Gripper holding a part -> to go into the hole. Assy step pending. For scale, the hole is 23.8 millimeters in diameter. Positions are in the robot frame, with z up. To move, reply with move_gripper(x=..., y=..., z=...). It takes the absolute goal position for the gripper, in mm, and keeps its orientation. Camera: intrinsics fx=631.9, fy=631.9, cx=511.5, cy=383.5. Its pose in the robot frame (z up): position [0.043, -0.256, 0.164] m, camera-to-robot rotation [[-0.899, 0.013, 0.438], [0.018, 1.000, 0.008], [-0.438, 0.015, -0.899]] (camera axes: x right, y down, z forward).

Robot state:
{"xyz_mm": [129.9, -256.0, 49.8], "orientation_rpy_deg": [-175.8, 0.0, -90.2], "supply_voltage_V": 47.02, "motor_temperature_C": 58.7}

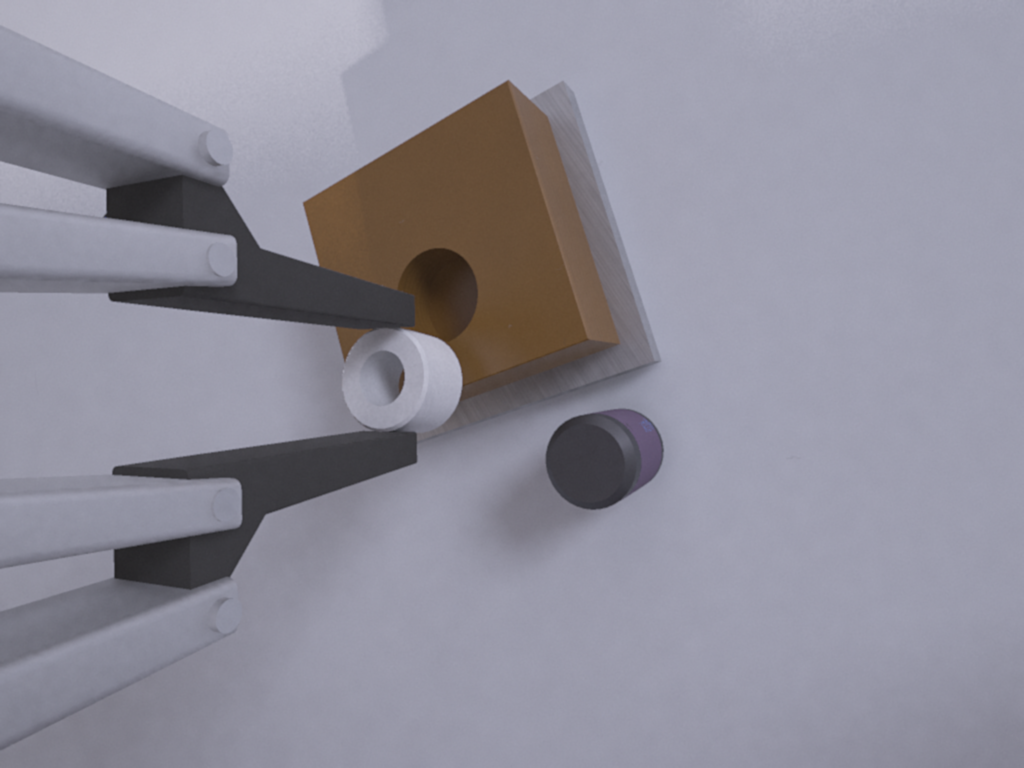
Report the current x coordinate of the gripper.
129.9
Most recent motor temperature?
58.7 C
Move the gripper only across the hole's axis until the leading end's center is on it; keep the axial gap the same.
move_gripper(x=129.2, y=-277.5, z=49.8)
